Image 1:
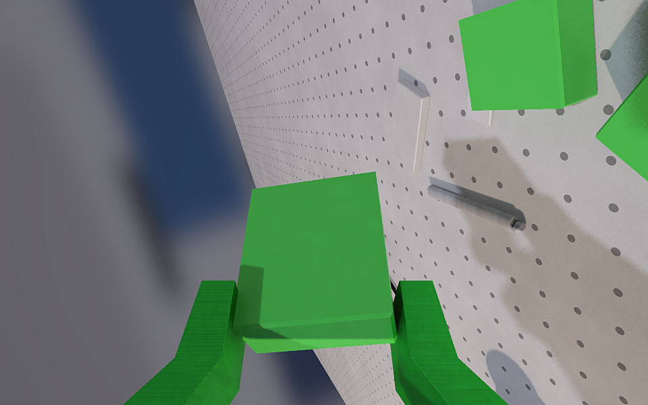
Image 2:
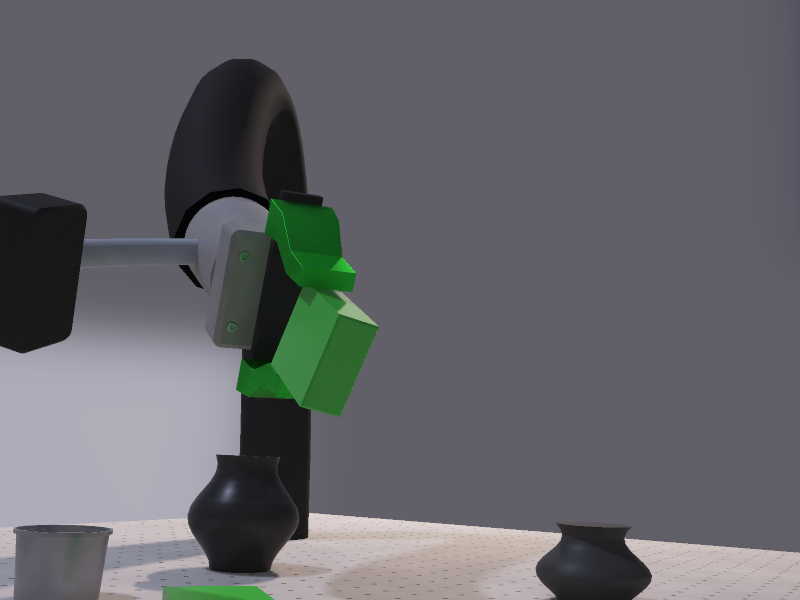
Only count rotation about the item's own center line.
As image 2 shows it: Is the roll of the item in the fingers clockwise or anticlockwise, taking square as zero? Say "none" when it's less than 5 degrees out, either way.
Clockwise
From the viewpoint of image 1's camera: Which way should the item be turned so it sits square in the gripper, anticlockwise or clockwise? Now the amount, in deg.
Clockwise, 12 degrees
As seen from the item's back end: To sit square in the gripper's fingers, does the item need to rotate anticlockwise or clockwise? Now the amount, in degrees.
Clockwise, 12 degrees
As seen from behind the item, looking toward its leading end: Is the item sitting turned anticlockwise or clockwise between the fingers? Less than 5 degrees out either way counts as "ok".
Anticlockwise
